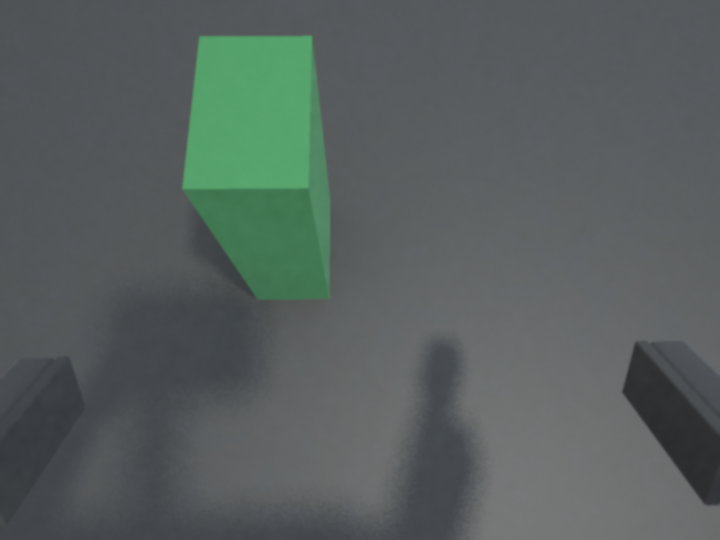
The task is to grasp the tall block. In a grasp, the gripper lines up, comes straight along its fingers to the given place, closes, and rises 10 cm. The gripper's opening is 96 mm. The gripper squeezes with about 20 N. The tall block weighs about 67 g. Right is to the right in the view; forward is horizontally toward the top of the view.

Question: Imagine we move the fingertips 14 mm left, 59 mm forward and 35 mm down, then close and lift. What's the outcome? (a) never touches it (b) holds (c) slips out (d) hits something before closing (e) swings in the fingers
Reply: b

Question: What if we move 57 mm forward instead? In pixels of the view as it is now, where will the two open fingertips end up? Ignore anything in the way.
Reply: [127, 103] and [581, 93]

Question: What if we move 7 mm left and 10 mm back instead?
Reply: [26, 440] and [595, 424]
